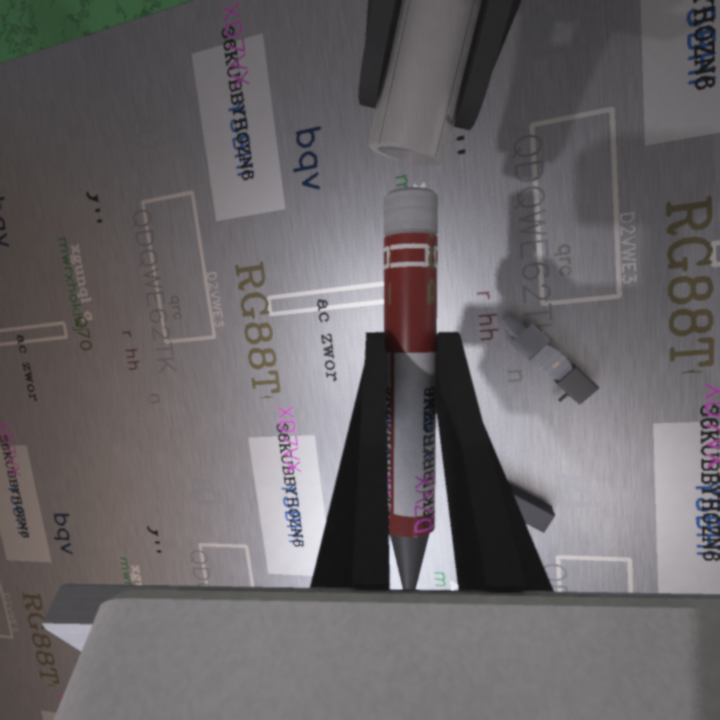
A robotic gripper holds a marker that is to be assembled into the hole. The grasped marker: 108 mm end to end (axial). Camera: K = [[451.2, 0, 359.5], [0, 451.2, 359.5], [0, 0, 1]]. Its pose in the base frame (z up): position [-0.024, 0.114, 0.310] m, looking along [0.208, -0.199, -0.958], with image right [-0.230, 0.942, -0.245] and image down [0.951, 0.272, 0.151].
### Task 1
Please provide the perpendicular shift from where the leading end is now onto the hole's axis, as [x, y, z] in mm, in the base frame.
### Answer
[0.0, -3.5, -0.5]
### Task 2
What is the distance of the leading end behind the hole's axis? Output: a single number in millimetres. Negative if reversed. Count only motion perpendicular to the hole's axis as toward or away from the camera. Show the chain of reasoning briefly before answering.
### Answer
Leading end at [410, 193], hole at [406, 155]
Gap along the axis ≈ 8.6 mm
Pushed straight in, it lands at [419, 157]
Its miss has a component of 0.9 px toward the viewer
Scale that way ≈ 0.79 px/mm
Offset = 0.9 / 0.79 = 1.1 mm
Answer: -1.1
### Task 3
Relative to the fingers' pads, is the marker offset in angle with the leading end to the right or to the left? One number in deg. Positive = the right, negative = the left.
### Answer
0
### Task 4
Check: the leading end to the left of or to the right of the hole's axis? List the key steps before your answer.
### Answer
Leading end at [410, 193], hole at [406, 155]
Gap along the axis ≈ 8.6 mm
Pushed straight in, it lands at [419, 157]
Its miss has a component of 13.4 px to the right
Scale that way ≈ 4.05 px/mm
Offset = 13.4 / 4.05 = 3.3 mm
Answer: Right
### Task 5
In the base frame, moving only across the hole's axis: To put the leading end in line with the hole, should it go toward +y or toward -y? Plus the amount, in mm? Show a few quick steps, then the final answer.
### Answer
Move to the right ≈ -3.3 mm, along [-0.01, 0.98, -0.19]
Move away from the viewer ≈ 1.2 mm, along [-0.05, -0.19, -0.98]
y: -3.3 × 0.98 + 1.2 × -0.19 = -3.5 mm
Answer: 3.5 mm -y
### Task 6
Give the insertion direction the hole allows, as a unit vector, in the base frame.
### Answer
[-1.00, 0.00, 0.05]
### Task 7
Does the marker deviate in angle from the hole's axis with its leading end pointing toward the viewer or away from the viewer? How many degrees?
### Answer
10 degrees away
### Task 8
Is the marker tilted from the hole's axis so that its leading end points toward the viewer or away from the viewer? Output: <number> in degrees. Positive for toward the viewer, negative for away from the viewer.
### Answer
-10
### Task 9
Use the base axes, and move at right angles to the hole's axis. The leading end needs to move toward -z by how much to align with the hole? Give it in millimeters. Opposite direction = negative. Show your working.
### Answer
Move to the right ≈ -3.3 mm, along [-0.01, 0.98, -0.19]
Move away from the viewer ≈ 1.2 mm, along [-0.05, -0.19, -0.98]
z: -3.3 × -0.19 + 1.2 × -0.98 = -0.5 mm
Answer: 0.5
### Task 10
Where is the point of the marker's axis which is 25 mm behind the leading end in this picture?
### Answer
[410, 294]
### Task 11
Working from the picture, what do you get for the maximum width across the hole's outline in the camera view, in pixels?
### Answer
59
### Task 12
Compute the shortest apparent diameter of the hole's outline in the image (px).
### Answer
11
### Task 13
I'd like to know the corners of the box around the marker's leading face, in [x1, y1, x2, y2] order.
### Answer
[387, 186, 434, 200]
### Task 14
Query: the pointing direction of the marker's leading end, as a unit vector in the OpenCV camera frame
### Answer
[0.00, -1.00, -0.08]
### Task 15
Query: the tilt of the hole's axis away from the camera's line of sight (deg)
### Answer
80
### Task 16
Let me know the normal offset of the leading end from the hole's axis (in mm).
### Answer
3.5
